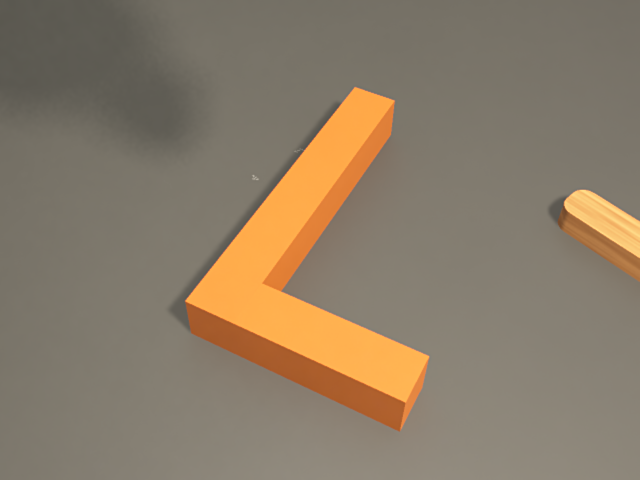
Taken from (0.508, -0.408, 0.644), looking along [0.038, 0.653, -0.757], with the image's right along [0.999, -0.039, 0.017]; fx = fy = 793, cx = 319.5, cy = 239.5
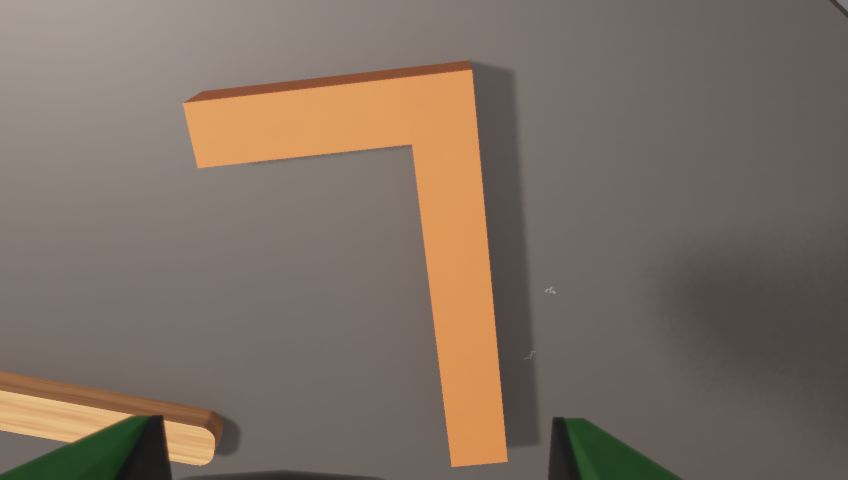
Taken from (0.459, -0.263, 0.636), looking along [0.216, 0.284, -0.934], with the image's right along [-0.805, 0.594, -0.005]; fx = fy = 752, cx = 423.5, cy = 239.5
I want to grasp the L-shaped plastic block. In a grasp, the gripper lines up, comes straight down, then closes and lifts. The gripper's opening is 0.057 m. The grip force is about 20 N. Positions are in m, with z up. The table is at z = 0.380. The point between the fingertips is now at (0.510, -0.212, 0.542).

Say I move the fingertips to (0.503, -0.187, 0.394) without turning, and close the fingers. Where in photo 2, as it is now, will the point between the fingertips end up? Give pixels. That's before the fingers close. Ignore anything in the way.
(457, 226)

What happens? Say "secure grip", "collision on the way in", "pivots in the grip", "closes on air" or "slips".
secure grip

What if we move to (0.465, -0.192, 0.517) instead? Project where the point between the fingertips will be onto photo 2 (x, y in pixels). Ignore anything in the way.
(643, 322)

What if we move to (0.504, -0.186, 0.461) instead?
(464, 318)

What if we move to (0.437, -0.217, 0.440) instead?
(607, 55)

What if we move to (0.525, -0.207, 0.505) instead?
(329, 398)

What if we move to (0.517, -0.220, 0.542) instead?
(286, 446)
